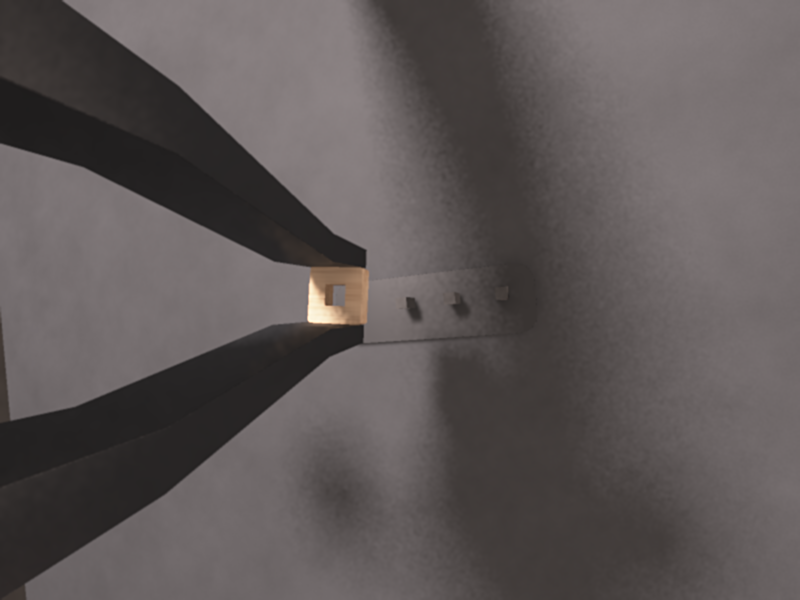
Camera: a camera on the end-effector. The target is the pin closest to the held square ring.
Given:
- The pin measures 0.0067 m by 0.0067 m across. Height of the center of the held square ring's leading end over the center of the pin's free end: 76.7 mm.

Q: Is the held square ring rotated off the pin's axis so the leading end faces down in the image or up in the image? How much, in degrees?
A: down, 0.8 deg
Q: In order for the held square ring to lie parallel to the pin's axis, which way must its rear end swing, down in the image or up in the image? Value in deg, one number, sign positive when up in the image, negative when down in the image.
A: -0.8
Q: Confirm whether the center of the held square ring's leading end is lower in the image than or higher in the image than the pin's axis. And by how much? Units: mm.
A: higher, 2.6 mm
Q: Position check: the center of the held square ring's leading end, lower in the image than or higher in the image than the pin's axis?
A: higher
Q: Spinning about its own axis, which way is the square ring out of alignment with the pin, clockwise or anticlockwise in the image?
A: It's out clockwise.
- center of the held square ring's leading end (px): (342, 295)
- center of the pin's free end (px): (401, 303)
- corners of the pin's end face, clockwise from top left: (395, 298), (405, 296), (406, 308), (396, 309)
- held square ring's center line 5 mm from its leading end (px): (337, 295)
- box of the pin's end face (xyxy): [395, 296, 406, 309]
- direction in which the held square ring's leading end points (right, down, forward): [0.23, 0.03, 0.97]
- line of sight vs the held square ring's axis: 22.7 deg
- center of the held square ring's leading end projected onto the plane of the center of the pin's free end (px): (401, 298)
